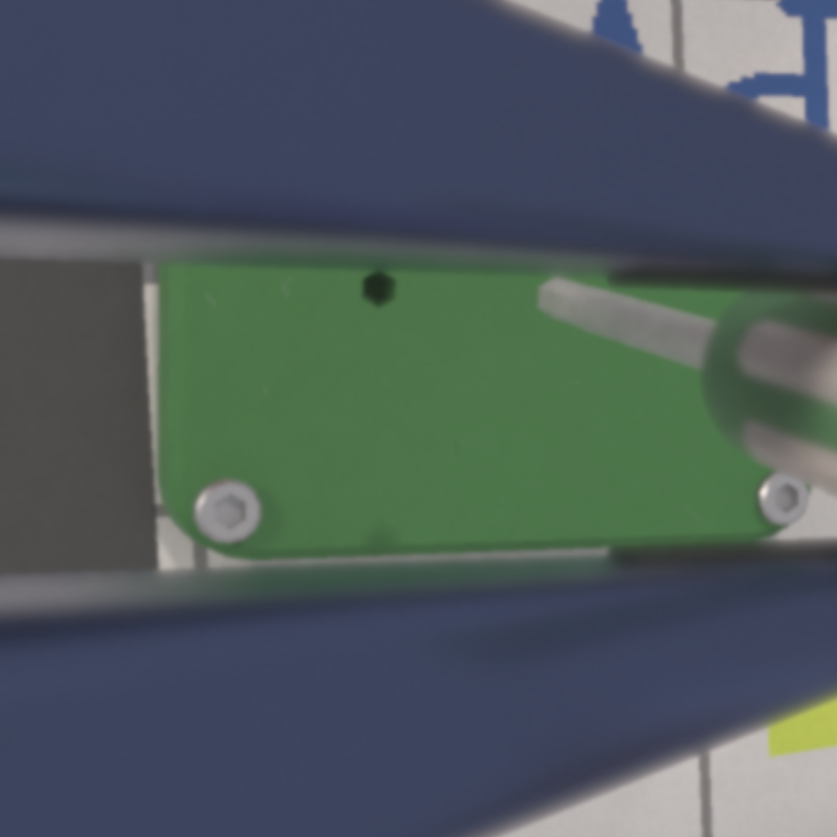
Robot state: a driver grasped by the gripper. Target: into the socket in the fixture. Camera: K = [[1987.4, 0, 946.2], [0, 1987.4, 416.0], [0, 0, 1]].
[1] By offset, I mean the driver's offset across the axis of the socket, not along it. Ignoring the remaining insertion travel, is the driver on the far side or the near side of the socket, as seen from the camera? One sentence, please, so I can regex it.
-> It is on the far side.
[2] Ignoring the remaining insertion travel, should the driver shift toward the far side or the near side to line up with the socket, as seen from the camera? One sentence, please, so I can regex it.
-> It should shift toward the near side.
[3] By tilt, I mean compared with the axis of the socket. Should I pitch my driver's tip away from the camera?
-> No.
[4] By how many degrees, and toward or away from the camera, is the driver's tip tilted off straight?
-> 4 degrees, away from the camera.
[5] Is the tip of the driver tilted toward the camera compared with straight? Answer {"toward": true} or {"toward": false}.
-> {"toward": false}
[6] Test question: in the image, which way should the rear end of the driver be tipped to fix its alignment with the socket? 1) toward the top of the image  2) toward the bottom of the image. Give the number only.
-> 1
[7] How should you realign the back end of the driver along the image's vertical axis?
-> Tilt it up
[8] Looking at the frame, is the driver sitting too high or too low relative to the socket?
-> Too low
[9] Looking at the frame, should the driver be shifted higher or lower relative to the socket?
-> Higher
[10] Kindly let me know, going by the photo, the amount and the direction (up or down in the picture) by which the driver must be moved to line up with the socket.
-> Up, 1 mm
